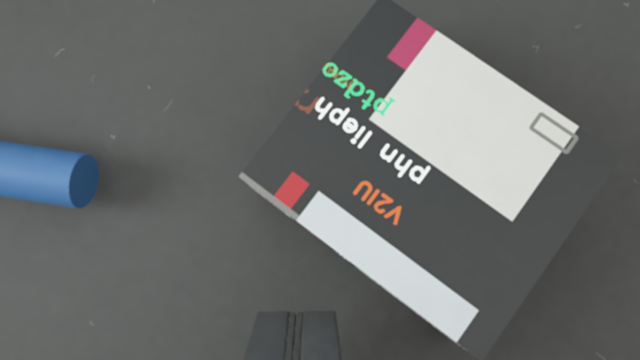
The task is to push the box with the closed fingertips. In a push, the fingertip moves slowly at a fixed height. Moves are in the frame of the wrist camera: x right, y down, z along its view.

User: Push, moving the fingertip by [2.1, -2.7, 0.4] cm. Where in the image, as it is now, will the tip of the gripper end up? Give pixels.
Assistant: [375, 235]

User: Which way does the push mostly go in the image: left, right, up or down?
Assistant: up

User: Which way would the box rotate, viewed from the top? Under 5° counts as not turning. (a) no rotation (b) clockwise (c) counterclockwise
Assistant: a

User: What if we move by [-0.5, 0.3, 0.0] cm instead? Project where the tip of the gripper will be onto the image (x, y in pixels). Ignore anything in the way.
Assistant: [280, 353]

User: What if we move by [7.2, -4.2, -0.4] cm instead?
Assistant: [580, 181]

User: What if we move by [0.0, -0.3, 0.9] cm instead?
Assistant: [299, 318]

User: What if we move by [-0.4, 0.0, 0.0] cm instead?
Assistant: [283, 341]
